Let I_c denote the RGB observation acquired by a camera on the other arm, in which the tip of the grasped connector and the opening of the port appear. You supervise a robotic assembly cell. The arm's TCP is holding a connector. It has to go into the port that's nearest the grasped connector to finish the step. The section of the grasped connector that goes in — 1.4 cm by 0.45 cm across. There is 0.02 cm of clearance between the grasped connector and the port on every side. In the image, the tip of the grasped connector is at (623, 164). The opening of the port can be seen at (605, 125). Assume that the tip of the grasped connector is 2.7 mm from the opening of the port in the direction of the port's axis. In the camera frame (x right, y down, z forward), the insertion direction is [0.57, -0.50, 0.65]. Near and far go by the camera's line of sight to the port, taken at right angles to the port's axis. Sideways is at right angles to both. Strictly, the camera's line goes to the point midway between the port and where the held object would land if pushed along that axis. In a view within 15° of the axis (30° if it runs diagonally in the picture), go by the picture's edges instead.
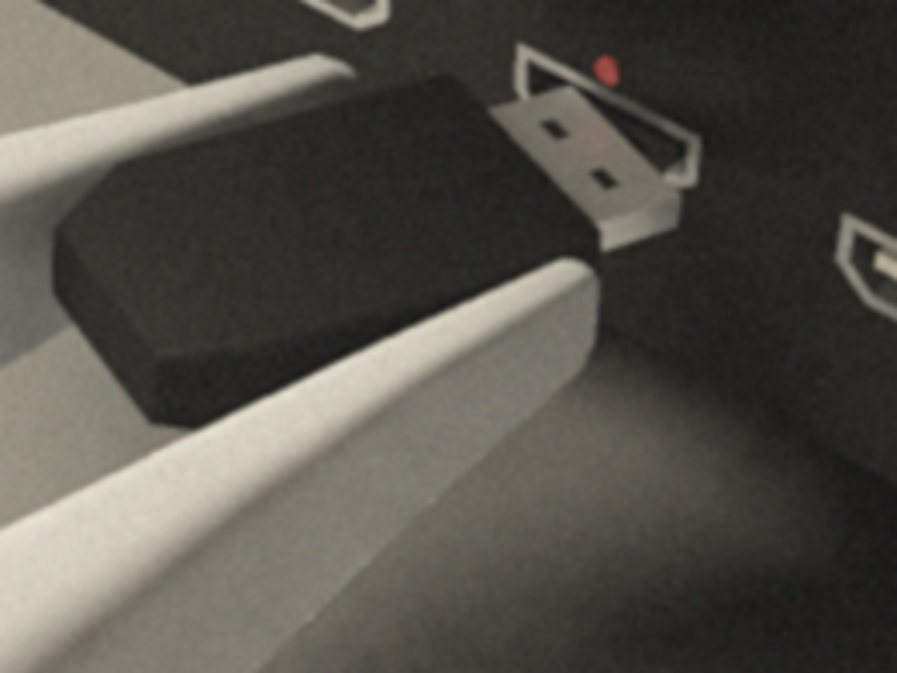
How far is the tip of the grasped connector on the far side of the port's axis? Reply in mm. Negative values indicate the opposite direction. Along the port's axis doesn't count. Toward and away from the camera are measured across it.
-2.0

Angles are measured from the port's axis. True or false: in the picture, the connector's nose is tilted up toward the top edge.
False

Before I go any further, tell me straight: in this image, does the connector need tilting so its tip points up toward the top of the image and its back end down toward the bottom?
Yes

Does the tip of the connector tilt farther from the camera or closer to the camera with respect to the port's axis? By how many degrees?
Closer, 5.1°

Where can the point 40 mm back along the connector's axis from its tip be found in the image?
(116, 320)

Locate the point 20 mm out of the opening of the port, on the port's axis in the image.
(432, 273)

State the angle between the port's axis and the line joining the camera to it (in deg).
50.7°

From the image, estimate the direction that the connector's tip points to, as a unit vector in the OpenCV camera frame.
[0.80, -0.24, 0.54]

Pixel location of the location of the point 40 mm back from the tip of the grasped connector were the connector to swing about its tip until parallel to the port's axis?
(250, 491)

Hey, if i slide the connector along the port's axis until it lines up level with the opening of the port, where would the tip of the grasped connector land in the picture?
(645, 144)

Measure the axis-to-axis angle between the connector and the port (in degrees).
21.0°
